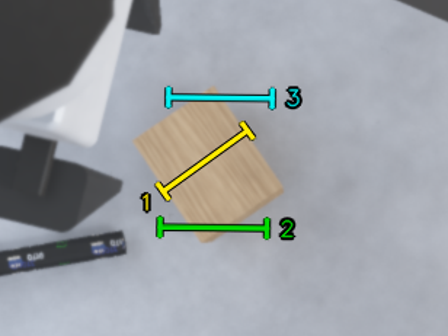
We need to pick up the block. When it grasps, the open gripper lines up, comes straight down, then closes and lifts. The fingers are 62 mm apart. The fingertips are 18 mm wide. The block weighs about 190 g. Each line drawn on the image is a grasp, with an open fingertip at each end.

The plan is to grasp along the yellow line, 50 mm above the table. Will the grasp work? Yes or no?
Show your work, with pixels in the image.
Open fingertips: (163, 191) and (247, 130)
Way in: clear.
The fingers overlap it by 32 mm from their tips.
Width at the pads: 56 mm
Once gripped, the pads press on it head-on.
Weight: about 190 g
Center of mass: (212, 168), 5 mm horizontally from the middle of where it's gripped
The pads can hold that.
Answer: Yes
